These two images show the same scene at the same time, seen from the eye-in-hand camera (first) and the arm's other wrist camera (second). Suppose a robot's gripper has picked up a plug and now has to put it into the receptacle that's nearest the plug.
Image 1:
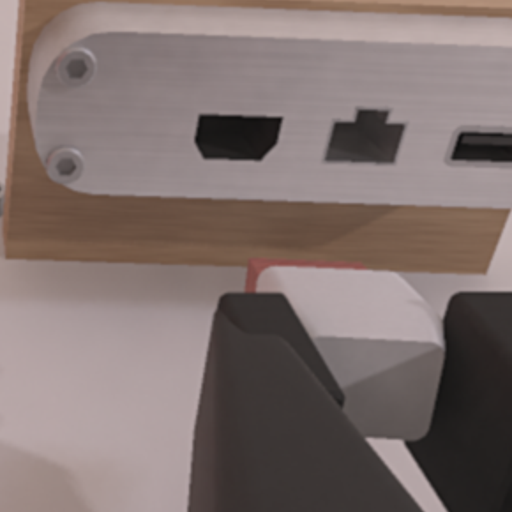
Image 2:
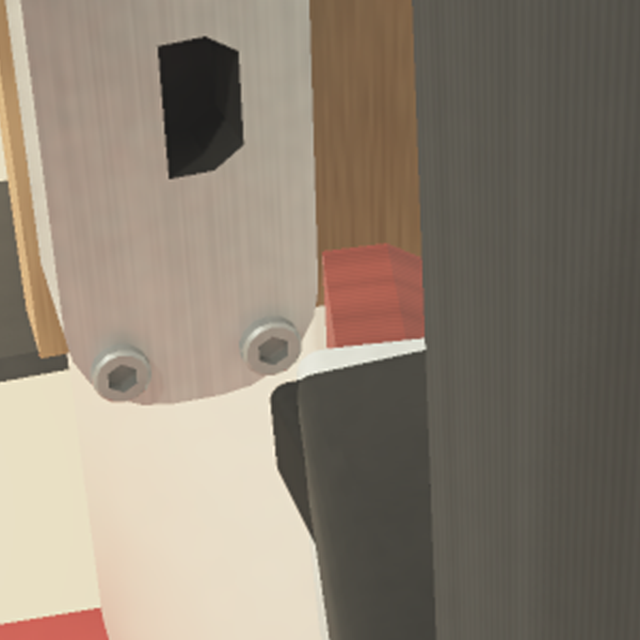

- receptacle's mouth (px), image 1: (236, 138)
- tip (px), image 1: (299, 287)
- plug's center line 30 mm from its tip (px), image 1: (360, 378)
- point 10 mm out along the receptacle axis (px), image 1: (252, 160)
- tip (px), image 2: (377, 318)
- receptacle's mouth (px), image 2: (202, 106)
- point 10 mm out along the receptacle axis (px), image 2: (225, 140)
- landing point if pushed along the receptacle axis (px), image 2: (237, 123)
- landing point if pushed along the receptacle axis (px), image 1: (217, 157)
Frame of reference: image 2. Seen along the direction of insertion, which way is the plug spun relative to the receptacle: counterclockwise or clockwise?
It's spun counterclockwise.
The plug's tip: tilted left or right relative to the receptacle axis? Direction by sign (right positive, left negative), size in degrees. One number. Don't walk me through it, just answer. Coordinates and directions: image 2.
9.2
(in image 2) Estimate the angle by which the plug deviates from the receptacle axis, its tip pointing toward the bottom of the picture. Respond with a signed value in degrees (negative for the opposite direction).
-10.4
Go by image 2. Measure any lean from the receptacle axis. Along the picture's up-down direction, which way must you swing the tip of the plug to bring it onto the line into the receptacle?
Downward
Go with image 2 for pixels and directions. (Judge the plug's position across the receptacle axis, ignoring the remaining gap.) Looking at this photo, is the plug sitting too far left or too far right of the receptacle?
It's sitting too far right.
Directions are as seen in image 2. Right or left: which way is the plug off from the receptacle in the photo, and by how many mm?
Right, 3.9 mm
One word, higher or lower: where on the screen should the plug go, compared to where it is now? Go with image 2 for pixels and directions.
higher
